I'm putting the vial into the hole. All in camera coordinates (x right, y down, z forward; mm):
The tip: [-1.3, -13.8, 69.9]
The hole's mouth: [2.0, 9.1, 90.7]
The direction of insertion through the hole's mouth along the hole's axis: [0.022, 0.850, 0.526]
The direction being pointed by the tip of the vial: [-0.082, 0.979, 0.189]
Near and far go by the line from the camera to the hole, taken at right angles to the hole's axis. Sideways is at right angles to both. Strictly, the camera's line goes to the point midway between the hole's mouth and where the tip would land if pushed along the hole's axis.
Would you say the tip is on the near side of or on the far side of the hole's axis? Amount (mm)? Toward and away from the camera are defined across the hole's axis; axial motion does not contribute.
5.6 mm to the near side
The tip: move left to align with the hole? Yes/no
no
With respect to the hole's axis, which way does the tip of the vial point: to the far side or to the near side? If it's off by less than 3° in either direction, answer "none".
near side
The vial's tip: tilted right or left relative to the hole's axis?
left
